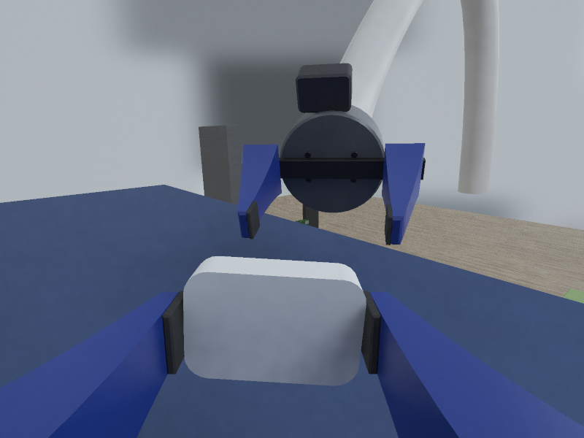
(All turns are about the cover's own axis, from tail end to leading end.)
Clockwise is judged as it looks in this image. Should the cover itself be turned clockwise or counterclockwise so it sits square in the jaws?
counterclockwise
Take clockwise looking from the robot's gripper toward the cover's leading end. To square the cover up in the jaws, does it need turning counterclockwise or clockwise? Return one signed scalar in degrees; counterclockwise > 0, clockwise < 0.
3
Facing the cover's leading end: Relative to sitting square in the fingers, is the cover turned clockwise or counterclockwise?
counterclockwise
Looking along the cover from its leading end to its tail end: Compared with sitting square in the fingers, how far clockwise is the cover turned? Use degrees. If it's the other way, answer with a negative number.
-3
